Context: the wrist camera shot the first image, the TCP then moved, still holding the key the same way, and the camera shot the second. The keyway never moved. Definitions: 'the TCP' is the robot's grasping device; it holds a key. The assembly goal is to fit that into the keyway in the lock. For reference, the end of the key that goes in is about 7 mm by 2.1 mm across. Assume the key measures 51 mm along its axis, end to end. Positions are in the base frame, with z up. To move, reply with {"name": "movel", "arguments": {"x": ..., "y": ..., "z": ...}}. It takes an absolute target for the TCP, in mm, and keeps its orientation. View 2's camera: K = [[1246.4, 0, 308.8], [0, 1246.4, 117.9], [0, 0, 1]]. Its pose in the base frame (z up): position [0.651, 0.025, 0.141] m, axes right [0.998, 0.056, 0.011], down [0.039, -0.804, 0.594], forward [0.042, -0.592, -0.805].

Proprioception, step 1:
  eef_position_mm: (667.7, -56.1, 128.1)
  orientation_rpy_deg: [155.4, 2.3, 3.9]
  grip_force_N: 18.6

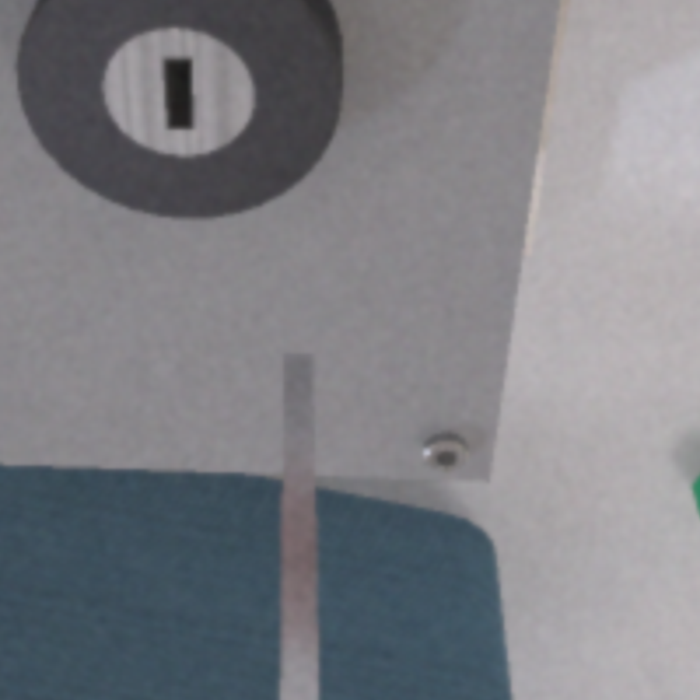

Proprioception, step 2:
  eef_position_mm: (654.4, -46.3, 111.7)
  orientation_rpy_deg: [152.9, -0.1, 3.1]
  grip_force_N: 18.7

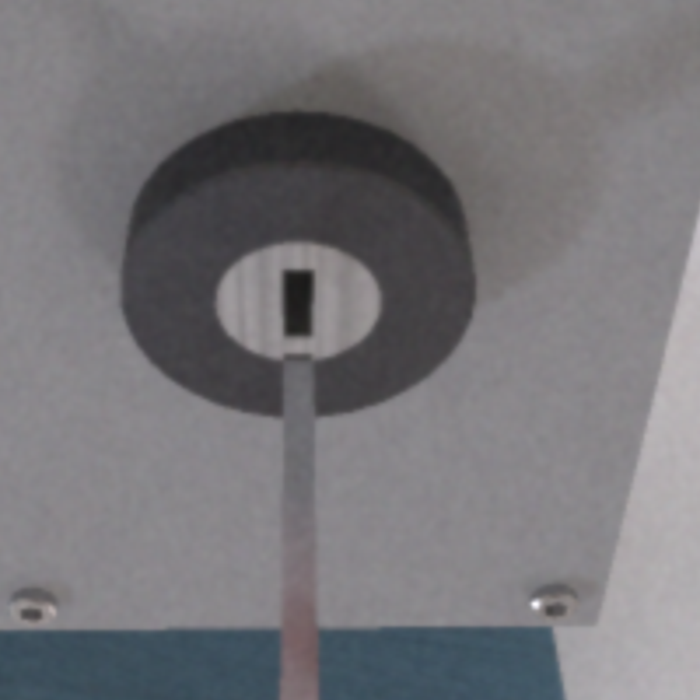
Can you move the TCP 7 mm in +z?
{"name": "movel", "arguments": {"x": 654.4, "y": -46.3, "z": 118.7}}

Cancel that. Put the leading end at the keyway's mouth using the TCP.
{"name": "movel", "arguments": {"x": 654.4, "y": -46.2, "z": 105.5}}
